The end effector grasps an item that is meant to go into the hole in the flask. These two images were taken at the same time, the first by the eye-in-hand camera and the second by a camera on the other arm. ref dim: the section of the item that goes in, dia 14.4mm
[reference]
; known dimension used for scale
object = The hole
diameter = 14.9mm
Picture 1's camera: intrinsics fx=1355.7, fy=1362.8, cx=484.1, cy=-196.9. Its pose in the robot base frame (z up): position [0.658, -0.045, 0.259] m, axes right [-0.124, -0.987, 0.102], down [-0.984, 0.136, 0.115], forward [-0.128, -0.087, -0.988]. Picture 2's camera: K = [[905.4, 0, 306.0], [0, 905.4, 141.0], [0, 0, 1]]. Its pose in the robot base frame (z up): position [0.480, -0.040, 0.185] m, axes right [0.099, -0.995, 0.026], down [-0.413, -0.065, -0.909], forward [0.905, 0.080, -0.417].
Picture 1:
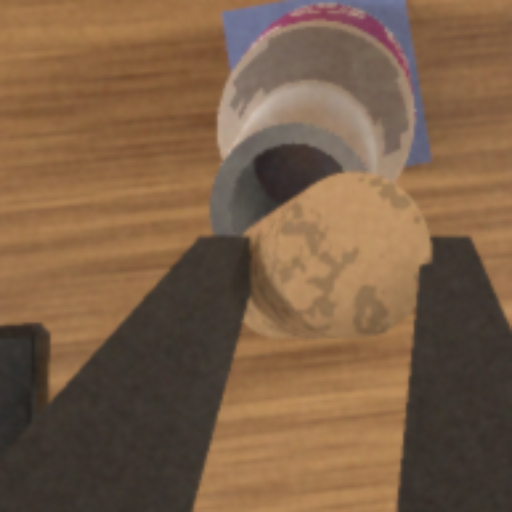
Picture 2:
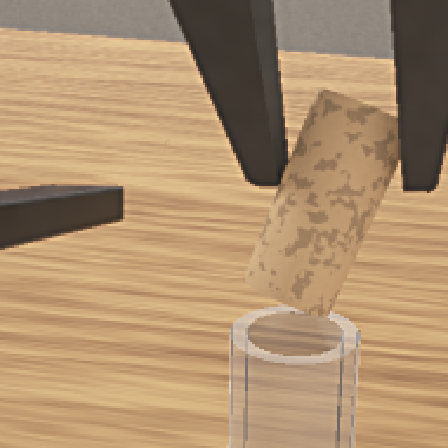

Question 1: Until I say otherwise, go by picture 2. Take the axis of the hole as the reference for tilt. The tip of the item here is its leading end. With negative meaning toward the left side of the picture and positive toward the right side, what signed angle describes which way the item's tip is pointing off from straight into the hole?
-21°
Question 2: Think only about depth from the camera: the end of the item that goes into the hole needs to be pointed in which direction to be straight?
Away from the camera
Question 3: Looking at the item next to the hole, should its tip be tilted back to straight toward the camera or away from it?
Its tip should be tilted back away from the camera.
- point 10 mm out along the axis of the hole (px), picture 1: (286, 226)
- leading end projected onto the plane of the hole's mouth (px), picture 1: (290, 255)
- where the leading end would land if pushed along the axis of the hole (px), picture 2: (284, 350)
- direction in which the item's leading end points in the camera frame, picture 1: [-0.36, 0.37, 0.86]
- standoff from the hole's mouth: 8.4 mm
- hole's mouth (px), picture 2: (295, 332)
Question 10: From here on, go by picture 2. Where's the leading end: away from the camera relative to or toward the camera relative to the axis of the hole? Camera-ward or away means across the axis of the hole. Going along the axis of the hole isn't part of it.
toward
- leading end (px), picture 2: (286, 296)
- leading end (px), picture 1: (284, 275)
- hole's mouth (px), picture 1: (292, 206)
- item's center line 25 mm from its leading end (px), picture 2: (353, 136)
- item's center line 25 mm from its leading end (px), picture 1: (343, 257)
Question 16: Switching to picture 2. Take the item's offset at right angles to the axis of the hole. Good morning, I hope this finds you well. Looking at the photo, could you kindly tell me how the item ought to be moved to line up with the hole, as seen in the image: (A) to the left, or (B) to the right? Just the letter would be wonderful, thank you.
B
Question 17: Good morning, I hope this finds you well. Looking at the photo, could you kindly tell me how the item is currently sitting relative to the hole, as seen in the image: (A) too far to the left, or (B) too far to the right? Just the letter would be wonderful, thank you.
A
